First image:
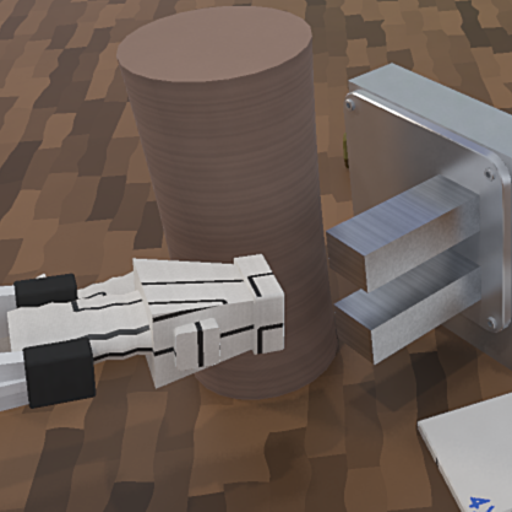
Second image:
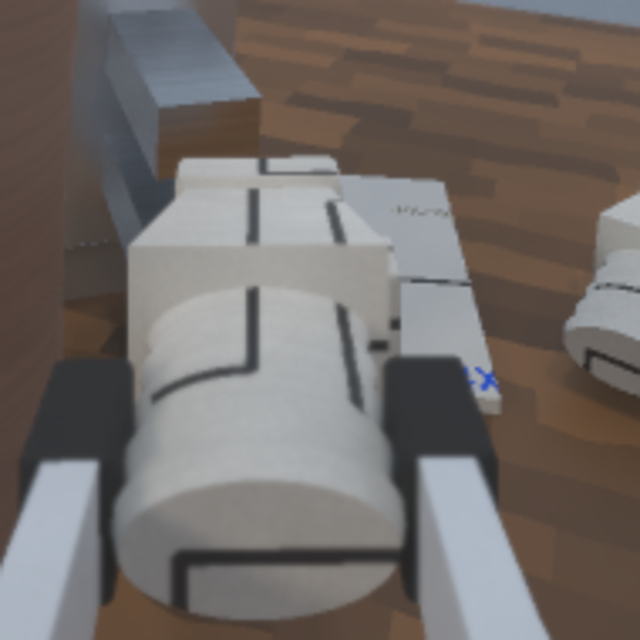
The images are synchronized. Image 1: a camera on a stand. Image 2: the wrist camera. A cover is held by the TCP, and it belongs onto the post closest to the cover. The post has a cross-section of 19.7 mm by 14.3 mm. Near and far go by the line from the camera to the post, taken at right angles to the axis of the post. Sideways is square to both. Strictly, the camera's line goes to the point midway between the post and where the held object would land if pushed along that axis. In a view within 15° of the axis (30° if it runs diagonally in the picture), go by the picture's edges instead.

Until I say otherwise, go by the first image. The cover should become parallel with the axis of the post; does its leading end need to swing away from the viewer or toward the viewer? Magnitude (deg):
9 degrees away
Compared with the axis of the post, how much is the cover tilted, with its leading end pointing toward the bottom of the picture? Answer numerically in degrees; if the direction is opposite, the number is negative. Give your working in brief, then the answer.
Leading end at (272, 301)
50 mm back along its center line: (97, 329)
If it were straight, that would be at (119, 381)
The difference has a component of 57.6 px toward the top of the picture
At about 3.63 px/mm, that's 57.6 / 3.63 = 15.9 mm
Its tail end leans asin(15.9 / 50) = 19° that way, so its leading end points toward the bottom of the picture
So: 19
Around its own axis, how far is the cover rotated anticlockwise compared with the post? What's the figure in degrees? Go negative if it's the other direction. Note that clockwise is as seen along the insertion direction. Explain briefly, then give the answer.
Across its leading end, its midline runs from (272, 329) to (272, 272)
Matched to the post, that would run from (272, 328) to (272, 272)
So it's rolled about 2° anticlockwise
So: 2
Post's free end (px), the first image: (346, 262)
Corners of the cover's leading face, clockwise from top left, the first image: (261, 252), (284, 293), (284, 351), (261, 308)
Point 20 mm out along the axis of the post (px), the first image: (294, 289)
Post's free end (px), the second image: (209, 138)
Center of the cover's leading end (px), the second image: (258, 218)
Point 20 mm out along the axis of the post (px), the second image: (242, 192)
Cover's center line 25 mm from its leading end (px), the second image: (258, 293)
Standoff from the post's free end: 28.2 mm
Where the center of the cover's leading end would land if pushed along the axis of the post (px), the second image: (209, 138)
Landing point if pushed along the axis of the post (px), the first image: (346, 261)
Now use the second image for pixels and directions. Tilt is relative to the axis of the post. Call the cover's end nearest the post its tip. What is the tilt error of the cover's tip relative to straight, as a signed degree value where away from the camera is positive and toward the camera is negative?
+17°
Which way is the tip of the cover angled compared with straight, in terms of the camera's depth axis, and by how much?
Away from the camera, 17°
